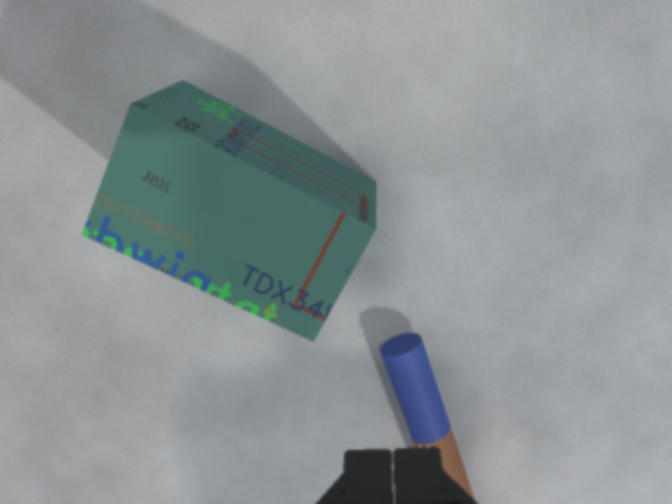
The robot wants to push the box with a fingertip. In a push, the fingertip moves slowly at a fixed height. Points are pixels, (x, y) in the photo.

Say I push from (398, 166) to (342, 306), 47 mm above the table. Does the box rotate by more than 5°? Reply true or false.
true
